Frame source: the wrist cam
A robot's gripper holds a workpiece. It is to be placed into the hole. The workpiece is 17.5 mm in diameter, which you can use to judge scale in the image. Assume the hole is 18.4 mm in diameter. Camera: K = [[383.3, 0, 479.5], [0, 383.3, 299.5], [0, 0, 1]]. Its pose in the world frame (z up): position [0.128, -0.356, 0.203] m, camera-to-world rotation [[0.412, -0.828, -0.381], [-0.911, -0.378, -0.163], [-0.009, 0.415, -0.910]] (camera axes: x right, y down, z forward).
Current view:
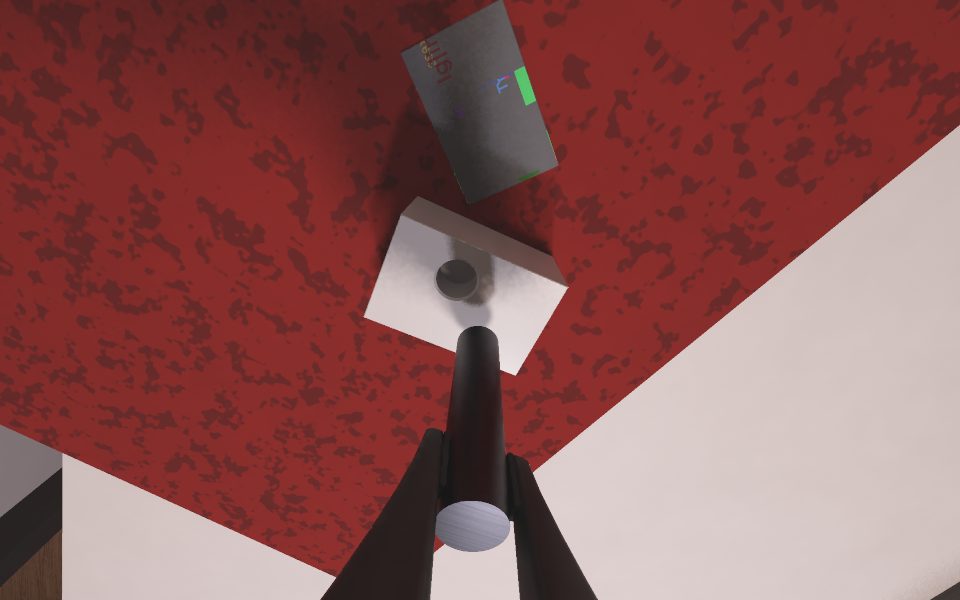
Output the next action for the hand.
Shift the workpiece 11.7 mm left and 20.4 mm to the near side. Then guide it straight in.
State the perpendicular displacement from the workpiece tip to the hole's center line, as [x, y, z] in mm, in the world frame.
[15.5, 17.7, 0.0]
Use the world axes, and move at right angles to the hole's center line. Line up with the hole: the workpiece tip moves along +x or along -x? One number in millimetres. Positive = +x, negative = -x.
15.5
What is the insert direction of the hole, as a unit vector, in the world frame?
[0.00, 0.00, -1.00]
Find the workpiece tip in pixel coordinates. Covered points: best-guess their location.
(477, 344)
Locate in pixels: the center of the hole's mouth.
(456, 280)
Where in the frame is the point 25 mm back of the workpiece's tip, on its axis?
(476, 379)
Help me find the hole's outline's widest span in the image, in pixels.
41
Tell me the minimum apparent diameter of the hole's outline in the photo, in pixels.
38
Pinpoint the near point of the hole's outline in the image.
(458, 260)
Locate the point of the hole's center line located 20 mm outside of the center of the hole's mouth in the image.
(453, 298)
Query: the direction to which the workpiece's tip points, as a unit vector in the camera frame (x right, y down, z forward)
[0.01, -0.41, 0.91]
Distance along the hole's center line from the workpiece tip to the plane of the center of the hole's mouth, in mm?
19.2 mm
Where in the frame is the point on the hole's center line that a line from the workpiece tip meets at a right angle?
(453, 297)
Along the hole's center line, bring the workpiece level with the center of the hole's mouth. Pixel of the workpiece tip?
(478, 322)
